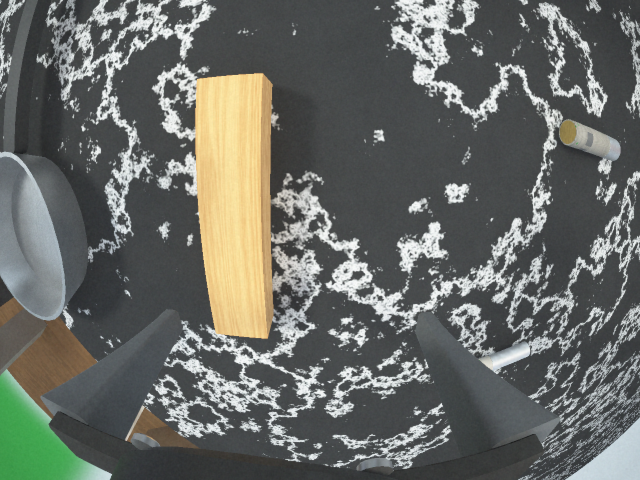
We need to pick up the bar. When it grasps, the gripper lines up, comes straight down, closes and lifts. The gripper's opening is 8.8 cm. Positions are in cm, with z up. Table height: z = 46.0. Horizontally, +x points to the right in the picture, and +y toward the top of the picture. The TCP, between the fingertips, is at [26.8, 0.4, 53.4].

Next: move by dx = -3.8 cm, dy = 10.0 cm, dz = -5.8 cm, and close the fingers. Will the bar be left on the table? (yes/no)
yes

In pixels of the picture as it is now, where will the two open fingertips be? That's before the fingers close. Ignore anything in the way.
[151, 84] and [314, 62]

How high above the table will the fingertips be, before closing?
1.5 cm
